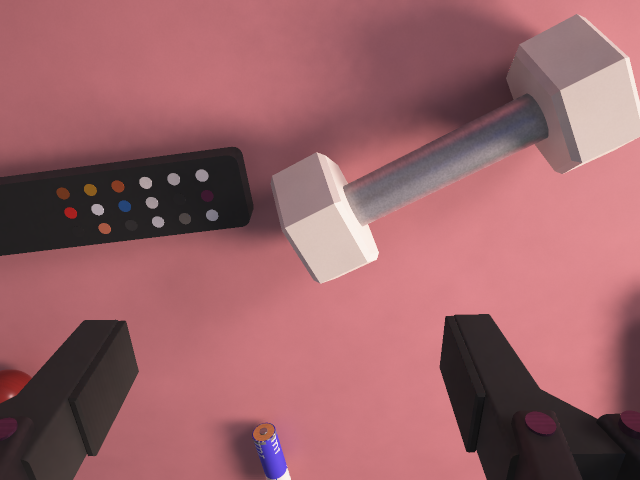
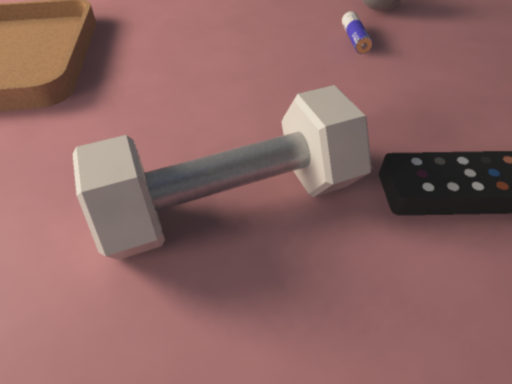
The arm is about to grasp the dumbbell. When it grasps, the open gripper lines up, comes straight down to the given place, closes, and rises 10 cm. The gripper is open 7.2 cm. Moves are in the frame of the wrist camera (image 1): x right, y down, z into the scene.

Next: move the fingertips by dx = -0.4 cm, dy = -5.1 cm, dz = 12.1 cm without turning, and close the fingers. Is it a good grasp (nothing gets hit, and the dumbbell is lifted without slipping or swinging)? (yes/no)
no

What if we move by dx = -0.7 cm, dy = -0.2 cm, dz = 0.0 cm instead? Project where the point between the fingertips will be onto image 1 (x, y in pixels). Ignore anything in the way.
(255, 335)

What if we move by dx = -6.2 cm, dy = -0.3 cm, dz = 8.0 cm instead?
(147, 291)

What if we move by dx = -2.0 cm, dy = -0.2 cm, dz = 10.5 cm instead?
(260, 287)

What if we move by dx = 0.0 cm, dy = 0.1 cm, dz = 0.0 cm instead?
(287, 348)

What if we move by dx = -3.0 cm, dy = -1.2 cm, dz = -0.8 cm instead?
(147, 297)

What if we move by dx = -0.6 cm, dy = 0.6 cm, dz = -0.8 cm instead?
(256, 377)

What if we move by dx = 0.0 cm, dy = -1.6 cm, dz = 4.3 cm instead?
(296, 265)
